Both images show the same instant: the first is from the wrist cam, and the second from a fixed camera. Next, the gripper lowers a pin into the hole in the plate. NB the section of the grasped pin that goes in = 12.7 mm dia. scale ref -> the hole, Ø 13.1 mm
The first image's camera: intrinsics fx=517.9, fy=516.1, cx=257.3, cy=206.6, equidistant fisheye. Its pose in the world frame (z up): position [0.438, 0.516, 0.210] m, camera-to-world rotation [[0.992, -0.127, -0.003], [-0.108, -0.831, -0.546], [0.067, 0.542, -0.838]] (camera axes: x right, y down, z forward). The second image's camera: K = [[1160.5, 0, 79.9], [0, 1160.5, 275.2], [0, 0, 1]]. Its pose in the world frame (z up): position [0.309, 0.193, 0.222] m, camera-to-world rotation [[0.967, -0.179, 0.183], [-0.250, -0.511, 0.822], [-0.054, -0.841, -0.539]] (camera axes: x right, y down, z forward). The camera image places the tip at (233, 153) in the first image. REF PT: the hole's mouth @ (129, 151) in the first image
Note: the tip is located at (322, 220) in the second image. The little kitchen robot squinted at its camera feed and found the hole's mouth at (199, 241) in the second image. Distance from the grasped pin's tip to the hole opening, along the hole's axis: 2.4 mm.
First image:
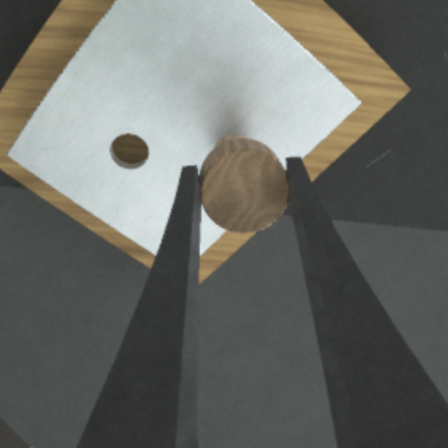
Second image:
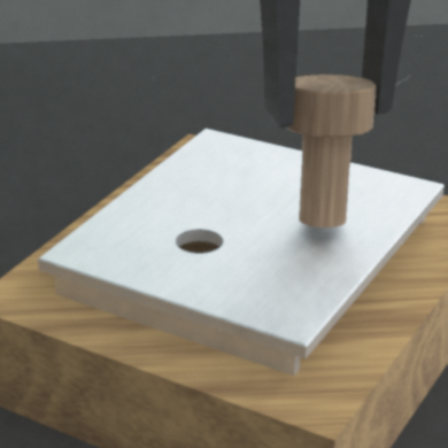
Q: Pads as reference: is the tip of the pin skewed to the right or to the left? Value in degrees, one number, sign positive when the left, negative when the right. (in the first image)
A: 4
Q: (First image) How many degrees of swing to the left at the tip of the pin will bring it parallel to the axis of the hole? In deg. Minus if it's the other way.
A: -1
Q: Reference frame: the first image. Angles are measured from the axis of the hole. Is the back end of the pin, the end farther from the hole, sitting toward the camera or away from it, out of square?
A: Toward the camera
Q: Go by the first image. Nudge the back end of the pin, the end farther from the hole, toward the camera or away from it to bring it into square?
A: Away from it
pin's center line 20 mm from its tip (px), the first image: (239, 172)
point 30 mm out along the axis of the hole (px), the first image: (113, 200)
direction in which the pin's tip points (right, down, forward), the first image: [-0.13, -0.36, 0.92]
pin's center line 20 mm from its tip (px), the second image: (326, 148)
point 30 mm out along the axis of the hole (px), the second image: (199, 140)
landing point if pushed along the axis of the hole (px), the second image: (321, 227)
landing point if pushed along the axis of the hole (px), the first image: (233, 150)
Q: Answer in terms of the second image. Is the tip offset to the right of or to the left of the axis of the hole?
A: right
